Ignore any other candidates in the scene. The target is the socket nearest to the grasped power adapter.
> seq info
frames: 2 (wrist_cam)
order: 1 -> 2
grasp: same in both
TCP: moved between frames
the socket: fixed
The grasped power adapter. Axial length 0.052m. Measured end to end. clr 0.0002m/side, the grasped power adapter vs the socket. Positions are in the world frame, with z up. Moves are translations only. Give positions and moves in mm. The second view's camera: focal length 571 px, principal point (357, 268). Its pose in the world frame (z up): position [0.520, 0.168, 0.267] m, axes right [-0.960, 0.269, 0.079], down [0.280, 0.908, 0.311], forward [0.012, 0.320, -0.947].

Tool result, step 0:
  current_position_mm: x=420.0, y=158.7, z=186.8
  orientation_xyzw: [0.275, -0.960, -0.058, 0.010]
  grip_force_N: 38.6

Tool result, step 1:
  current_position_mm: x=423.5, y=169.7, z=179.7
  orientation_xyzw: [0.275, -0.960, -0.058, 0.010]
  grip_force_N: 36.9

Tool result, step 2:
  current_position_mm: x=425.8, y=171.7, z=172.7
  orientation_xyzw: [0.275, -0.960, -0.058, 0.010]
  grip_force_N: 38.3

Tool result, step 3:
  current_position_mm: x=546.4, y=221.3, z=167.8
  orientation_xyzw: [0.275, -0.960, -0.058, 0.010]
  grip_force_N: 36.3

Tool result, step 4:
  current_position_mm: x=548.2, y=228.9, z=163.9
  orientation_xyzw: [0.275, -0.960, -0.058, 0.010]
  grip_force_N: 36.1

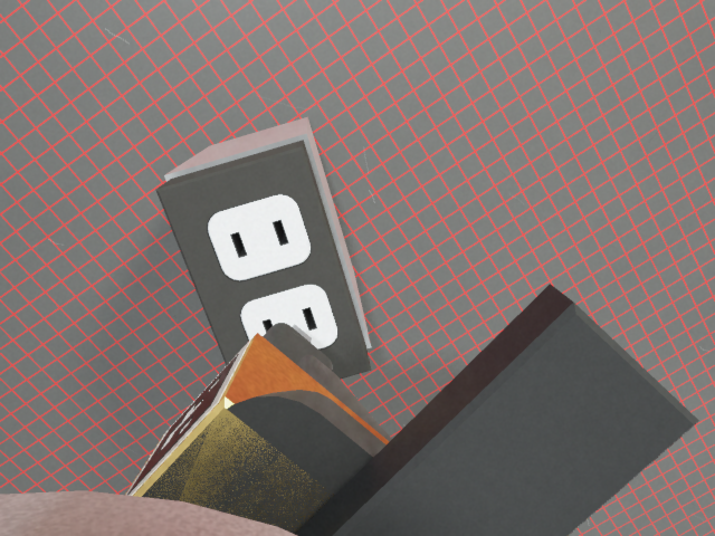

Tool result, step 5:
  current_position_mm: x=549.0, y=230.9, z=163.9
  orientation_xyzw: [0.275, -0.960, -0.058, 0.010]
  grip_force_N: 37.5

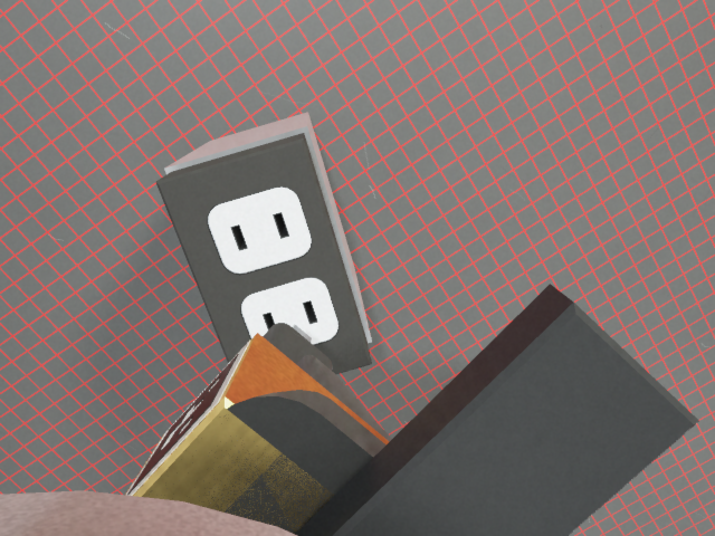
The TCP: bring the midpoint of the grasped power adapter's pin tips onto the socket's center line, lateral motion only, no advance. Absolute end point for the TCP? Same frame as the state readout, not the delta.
x=547.9, y=229.1, z=163.9

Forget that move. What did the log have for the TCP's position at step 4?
x=548.2, y=228.9, z=163.9
